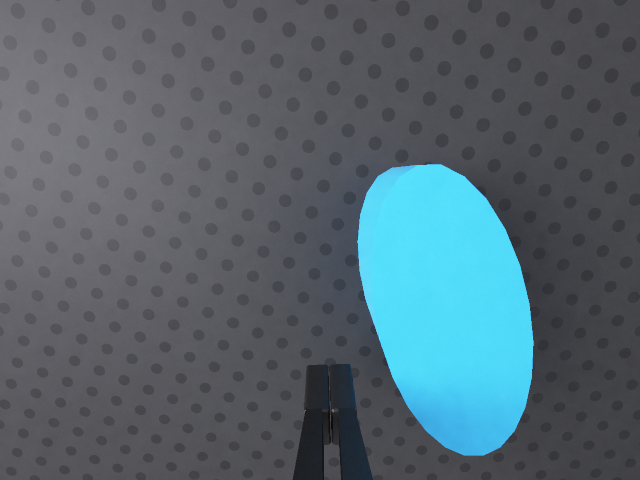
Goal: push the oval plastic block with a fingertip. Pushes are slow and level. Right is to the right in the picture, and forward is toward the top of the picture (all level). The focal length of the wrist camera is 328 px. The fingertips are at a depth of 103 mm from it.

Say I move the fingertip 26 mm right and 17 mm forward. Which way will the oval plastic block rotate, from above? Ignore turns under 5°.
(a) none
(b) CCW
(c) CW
a

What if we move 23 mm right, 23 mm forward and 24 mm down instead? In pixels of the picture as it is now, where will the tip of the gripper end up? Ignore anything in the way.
(390, 285)

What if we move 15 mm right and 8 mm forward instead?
(377, 356)
